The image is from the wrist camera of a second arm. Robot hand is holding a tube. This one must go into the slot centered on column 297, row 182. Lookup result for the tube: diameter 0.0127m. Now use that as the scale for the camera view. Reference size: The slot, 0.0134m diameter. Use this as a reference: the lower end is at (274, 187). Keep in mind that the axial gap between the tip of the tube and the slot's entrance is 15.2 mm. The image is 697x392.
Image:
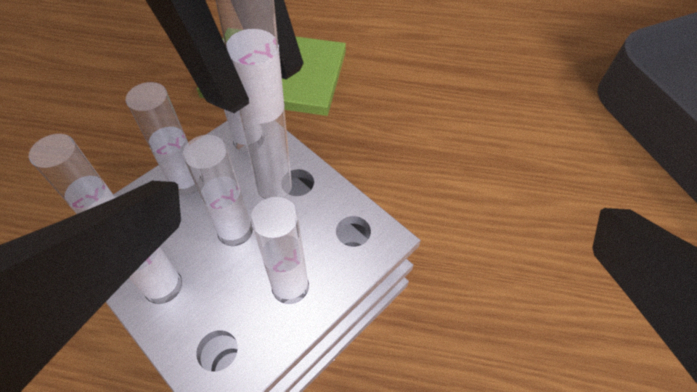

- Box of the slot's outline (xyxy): [281, 169, 314, 196]
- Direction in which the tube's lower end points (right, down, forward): [-0.05, 0.52, 0.85]
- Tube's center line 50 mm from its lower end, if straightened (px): (252, 83)
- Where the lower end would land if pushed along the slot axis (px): (278, 209)
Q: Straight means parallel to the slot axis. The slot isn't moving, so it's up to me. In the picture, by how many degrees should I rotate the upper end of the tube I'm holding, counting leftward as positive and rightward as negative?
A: 2°
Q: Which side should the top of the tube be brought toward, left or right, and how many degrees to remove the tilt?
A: Left, 2°
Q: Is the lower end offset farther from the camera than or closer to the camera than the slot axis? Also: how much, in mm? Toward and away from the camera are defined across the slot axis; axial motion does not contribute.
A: Closer, 11.2 mm
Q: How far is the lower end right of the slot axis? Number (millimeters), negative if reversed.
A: -9.1
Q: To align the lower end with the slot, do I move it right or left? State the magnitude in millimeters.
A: Right, 9.1 mm
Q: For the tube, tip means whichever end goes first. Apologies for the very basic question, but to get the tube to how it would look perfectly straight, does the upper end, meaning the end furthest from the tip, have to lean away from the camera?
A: Yes
